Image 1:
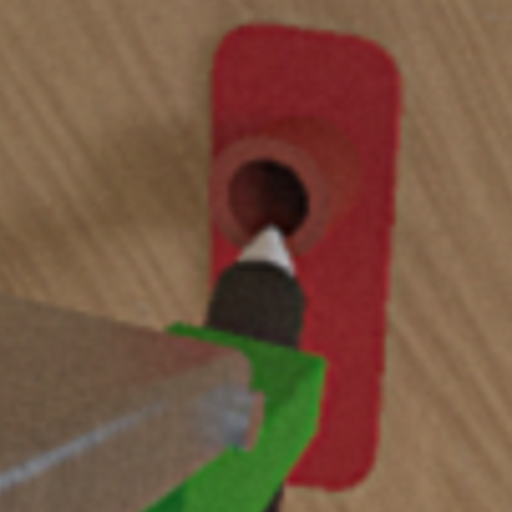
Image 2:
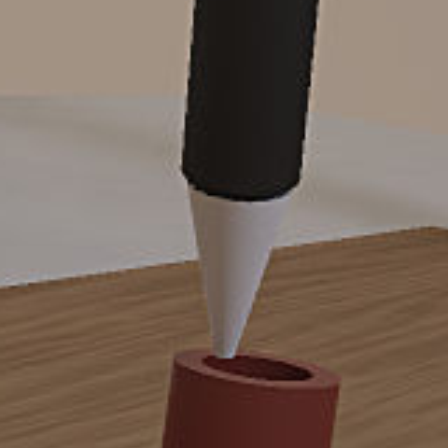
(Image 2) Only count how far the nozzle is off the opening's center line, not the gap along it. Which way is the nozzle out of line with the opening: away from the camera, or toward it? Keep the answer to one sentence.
It is out of line toward the camera.
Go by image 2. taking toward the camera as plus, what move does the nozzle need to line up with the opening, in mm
-3 mm
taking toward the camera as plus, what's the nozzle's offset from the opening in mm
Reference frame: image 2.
+3 mm
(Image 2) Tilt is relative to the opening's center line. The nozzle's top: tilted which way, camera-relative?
Toward the camera.
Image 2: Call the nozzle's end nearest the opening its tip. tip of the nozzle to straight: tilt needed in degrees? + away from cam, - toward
-14.8°
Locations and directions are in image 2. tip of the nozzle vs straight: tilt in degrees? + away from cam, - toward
+14.8°
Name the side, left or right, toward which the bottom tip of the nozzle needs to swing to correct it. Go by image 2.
left
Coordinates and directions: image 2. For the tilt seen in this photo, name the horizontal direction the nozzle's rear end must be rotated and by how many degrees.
Right, 2.2°
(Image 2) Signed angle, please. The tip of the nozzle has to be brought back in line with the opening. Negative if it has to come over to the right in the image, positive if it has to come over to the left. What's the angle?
2.2°
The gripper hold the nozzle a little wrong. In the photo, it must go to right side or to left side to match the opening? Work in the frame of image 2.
Right side
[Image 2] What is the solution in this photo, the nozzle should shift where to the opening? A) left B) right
B
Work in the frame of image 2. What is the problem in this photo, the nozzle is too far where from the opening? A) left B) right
A
